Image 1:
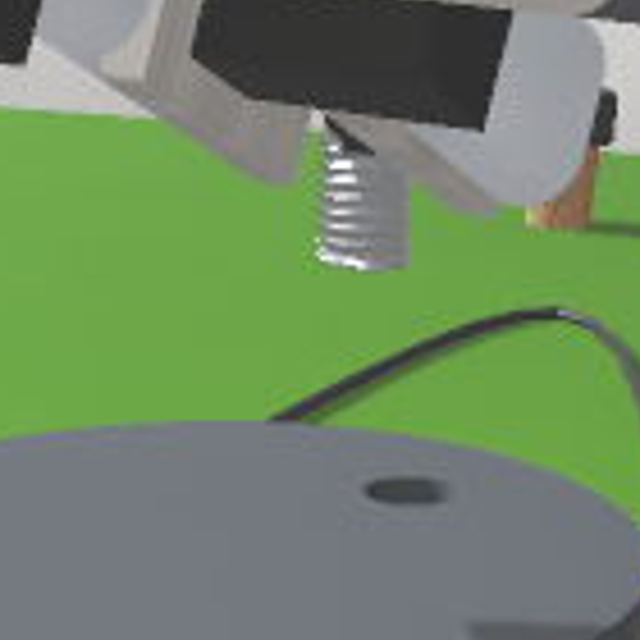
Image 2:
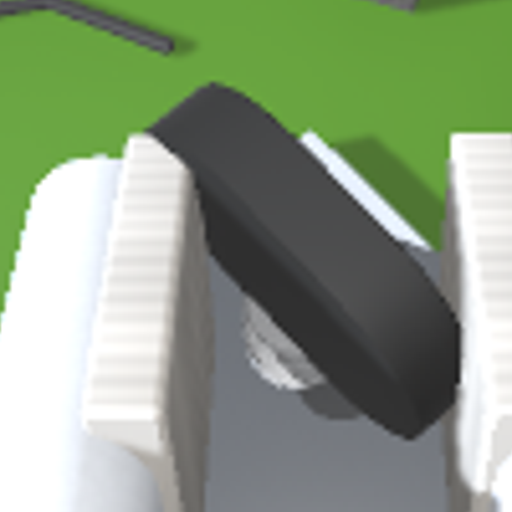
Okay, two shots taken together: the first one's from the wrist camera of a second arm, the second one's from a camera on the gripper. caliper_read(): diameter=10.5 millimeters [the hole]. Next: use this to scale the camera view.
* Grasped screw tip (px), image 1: (361, 260)
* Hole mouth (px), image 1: (409, 490)
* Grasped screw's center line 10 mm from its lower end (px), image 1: (364, 166)
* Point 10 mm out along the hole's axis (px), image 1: (409, 404)
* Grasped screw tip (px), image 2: (296, 339)
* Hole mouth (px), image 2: (340, 376)
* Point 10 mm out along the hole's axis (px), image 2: (341, 355)
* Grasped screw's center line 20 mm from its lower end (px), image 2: (303, 274)
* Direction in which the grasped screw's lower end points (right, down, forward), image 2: [-0.05, 0.27, 0.96]
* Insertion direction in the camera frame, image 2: [0.01, 0.27, 0.96]
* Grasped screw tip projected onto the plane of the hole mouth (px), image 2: (302, 395)
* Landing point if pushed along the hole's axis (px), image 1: (364, 488)
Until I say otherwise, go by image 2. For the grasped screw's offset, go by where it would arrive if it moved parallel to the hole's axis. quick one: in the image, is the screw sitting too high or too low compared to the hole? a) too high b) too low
b
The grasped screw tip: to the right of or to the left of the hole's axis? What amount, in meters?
0.004 m left
